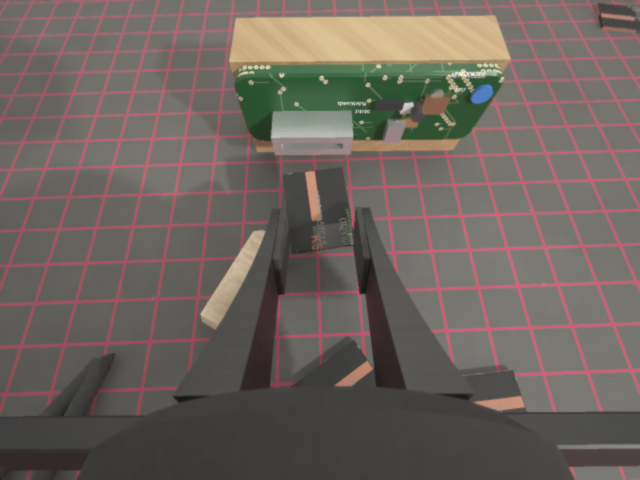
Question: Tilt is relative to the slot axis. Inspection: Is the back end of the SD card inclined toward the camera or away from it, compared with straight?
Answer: The back end is inclined 8° away from the camera.
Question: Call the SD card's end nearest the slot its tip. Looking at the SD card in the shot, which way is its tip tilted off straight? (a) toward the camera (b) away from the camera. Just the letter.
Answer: a
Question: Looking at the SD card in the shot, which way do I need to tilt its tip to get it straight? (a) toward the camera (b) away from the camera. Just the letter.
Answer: b
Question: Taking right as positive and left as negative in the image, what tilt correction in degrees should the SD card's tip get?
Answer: 8°
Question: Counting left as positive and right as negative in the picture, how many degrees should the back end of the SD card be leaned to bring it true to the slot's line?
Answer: 8°
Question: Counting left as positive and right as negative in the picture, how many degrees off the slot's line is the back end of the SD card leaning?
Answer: -8°
